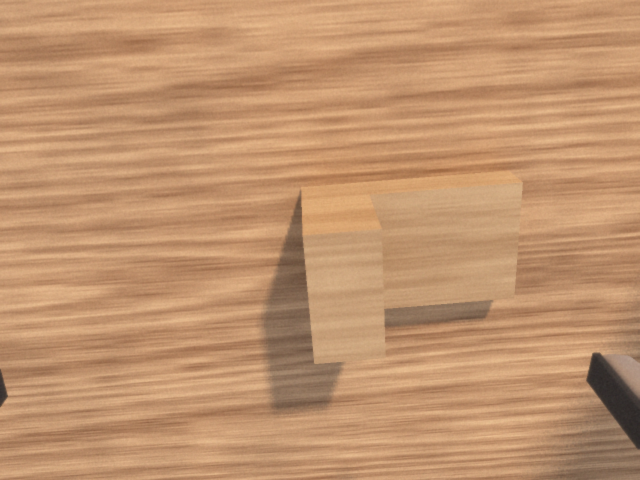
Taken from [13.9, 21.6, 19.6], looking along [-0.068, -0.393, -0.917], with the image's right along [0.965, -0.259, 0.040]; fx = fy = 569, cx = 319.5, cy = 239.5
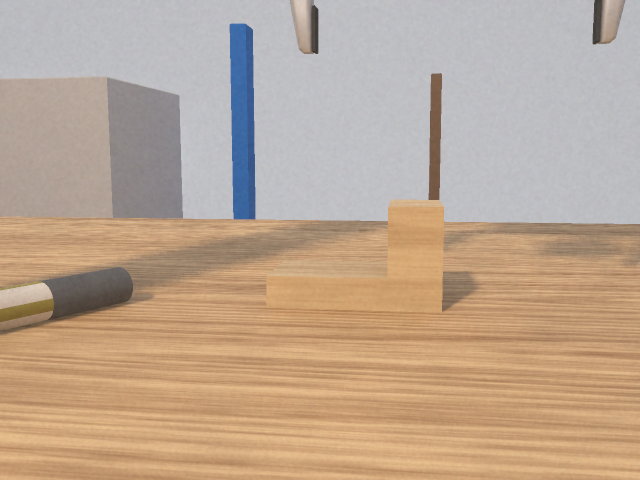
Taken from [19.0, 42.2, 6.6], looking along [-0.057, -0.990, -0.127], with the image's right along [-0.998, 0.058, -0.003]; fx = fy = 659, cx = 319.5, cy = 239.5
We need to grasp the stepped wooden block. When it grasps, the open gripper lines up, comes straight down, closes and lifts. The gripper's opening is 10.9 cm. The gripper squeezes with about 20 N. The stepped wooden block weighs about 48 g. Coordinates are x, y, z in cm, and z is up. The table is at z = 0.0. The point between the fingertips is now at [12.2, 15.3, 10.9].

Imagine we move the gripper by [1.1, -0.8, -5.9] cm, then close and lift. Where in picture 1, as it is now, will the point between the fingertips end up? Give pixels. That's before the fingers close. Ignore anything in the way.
[345, 258]

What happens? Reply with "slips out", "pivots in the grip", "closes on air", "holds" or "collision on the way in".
closes on air

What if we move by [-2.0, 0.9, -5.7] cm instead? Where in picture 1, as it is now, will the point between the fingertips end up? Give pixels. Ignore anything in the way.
[220, 237]

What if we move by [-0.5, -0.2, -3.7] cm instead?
[285, 293]
